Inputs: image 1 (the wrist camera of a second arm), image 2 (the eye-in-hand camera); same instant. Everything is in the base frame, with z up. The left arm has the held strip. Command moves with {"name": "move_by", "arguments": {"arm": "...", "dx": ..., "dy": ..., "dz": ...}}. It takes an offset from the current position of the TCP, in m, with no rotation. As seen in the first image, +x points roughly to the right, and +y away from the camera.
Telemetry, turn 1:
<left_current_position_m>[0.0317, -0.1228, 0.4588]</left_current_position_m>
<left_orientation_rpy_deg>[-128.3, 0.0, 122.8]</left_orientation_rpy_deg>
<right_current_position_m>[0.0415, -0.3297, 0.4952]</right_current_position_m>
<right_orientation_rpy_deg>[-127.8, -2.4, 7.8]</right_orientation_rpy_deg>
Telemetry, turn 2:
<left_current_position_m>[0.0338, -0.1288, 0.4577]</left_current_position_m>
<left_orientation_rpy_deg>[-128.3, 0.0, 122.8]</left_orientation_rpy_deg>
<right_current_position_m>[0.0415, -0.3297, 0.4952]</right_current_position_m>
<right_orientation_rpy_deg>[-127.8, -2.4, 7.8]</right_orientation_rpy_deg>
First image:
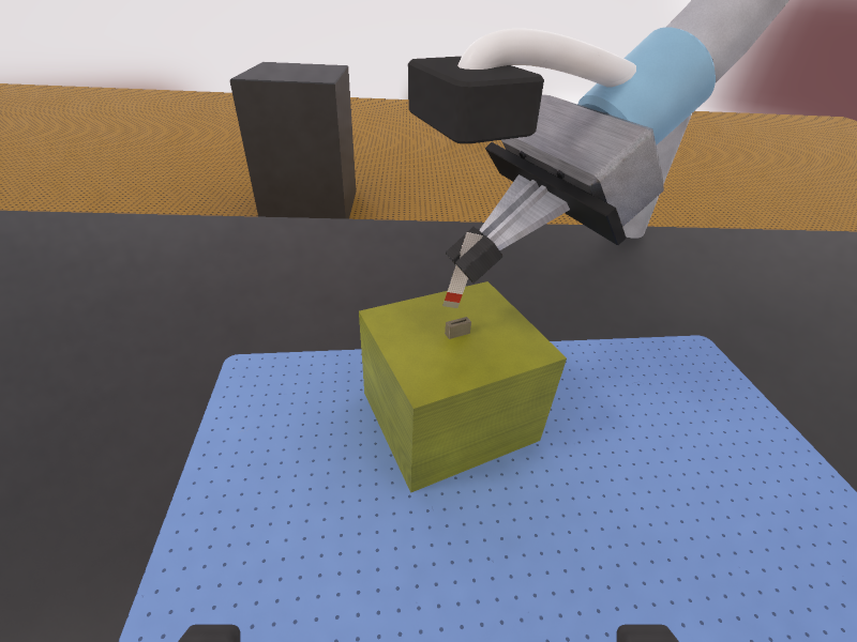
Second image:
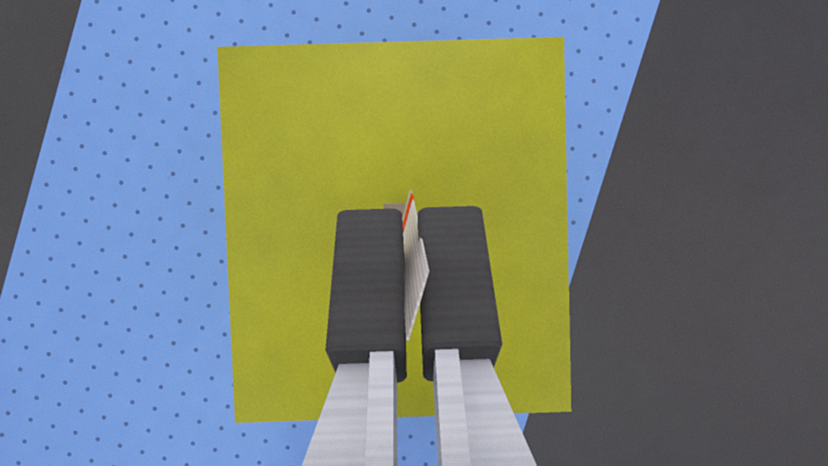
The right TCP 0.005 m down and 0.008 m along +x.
{"name": "move_by", "arguments": {"arm": "right", "dx": 0.0080, "dy": 0.0000, "dz": -0.0050}}
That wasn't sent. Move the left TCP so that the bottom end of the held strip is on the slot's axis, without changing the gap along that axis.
{"name": "move_by", "arguments": {"arm": "left", "dx": 0.0062, "dy": 0.0009, "dz": 0.0000}}
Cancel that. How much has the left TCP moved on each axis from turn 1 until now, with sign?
[0.0021, -0.0060, -0.0011]
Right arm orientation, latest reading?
[-127.8, -2.4, 7.8]
